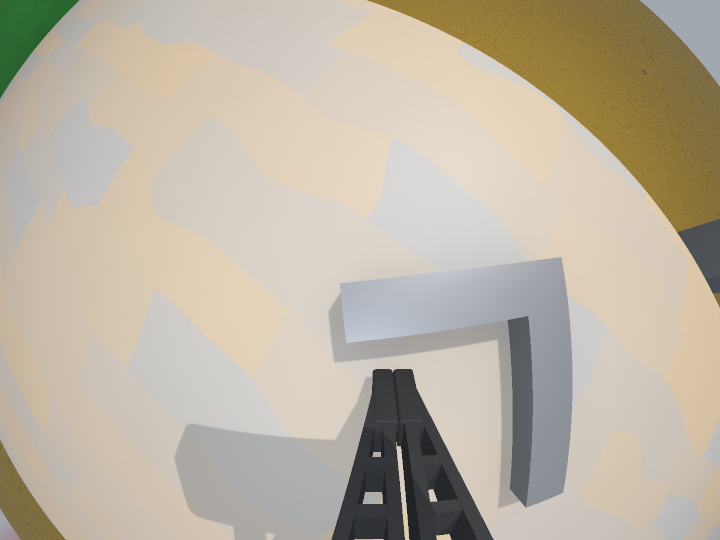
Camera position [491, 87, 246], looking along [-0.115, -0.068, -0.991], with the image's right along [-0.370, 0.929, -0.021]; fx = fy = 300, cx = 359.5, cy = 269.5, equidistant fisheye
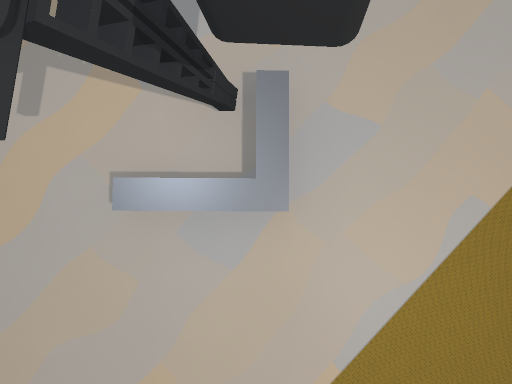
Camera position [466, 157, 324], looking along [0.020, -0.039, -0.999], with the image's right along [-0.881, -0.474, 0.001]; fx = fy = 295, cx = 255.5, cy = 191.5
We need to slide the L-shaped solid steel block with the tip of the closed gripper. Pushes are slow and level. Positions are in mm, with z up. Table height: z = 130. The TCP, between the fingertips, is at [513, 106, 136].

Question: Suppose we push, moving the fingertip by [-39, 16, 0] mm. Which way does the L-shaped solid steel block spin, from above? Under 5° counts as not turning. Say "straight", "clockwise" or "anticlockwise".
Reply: clockwise

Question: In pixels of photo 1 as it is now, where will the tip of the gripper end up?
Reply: [467, 300]

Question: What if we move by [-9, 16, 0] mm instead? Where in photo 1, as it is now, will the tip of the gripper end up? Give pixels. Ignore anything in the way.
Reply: [440, 372]
